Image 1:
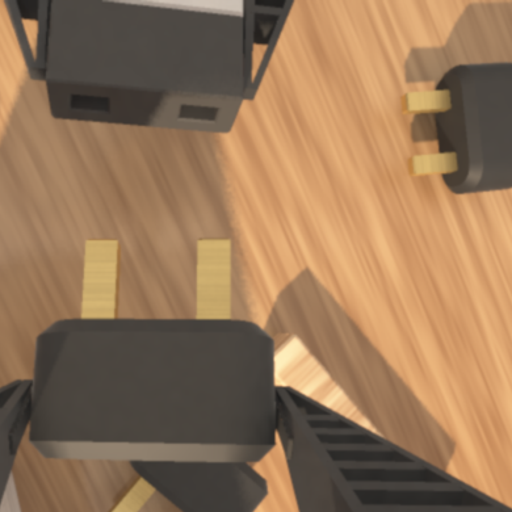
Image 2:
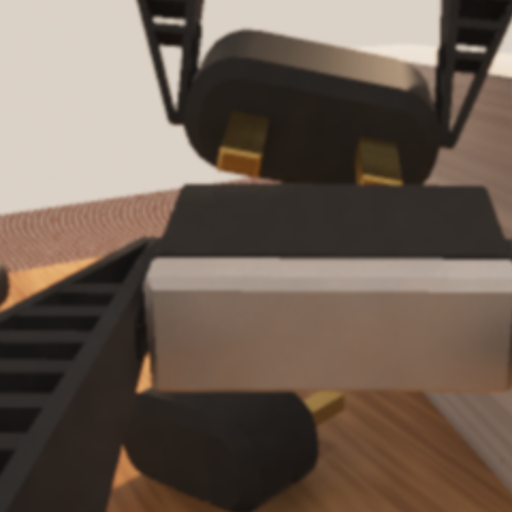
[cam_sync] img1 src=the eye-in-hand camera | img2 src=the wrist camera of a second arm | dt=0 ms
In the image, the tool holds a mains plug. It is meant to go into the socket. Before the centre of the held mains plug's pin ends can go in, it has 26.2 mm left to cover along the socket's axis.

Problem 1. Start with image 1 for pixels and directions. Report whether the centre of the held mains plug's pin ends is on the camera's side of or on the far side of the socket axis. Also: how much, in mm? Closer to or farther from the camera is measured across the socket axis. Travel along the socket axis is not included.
far side, 4.3 mm
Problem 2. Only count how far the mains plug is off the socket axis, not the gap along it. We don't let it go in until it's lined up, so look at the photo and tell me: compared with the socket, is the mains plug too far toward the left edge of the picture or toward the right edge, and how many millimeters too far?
Toward the right edge, 3.6 mm
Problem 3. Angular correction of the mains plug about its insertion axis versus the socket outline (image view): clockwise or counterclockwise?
clockwise
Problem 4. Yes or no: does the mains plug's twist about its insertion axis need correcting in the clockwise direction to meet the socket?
Yes
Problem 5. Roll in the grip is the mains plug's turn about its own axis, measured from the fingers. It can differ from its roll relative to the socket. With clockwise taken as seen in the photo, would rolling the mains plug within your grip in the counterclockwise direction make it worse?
Yes
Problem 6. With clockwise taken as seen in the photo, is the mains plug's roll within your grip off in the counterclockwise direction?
Yes
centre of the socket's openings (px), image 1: (144, 109)
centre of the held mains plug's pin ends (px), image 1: (158, 241)
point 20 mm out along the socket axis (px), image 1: (141, 202)
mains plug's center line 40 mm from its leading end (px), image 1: (152, 447)
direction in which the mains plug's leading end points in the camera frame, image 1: [0.02, -0.98, 0.21]
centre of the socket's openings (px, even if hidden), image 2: (334, 232)
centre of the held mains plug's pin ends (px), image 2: (309, 177)
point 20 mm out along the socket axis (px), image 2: (335, 169)
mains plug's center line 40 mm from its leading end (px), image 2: (315, 94)
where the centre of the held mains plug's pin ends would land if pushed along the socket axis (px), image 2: (303, 260)
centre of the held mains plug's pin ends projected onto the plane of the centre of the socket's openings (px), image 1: (161, 121)
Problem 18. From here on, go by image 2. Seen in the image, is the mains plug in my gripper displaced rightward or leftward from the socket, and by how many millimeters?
Leftward, 3.8 mm
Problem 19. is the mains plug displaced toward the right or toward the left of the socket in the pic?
toward the left
